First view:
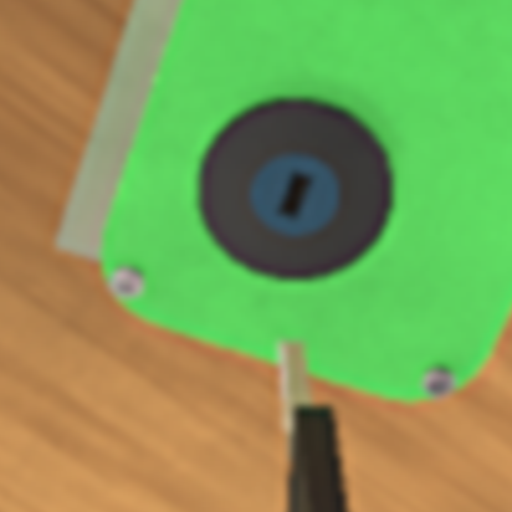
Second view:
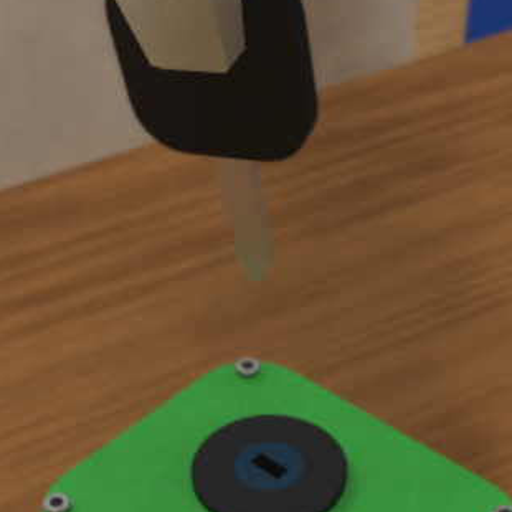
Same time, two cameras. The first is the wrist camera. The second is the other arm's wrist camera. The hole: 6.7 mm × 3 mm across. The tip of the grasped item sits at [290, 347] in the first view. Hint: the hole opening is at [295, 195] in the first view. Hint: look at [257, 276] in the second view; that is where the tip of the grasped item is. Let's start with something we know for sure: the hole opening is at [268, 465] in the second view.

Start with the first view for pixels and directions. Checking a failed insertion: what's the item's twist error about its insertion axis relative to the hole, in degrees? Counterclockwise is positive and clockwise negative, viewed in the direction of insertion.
18°
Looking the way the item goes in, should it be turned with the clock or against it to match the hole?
With it
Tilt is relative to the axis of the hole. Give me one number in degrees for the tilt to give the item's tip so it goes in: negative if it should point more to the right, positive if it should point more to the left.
-6°
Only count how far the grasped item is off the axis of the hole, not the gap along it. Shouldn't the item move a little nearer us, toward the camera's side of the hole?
Yes
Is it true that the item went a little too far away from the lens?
Yes
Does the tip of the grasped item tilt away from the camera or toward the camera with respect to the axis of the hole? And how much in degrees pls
toward, 6°
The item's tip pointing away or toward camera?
toward
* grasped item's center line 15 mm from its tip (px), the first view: [299, 433]
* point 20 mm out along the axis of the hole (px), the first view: [292, 260]
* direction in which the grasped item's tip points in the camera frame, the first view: [0.00, -0.41, 0.91]
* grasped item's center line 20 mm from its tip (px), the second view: [233, 161]
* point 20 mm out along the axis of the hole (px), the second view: [266, 378]
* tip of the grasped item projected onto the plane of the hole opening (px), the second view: [263, 465]
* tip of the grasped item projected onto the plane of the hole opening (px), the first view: [297, 201]
